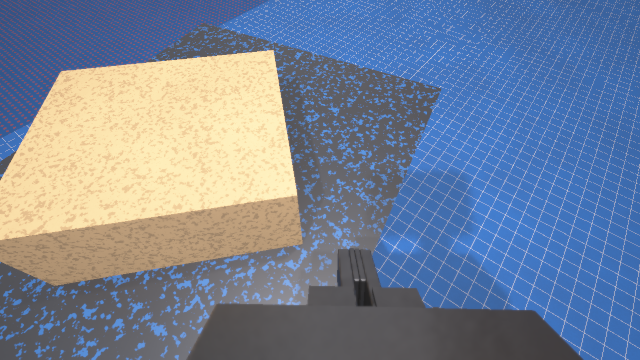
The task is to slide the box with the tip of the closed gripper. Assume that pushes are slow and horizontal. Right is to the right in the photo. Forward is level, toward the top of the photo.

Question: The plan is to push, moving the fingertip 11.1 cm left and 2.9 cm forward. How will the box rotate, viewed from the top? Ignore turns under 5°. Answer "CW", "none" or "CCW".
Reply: CW
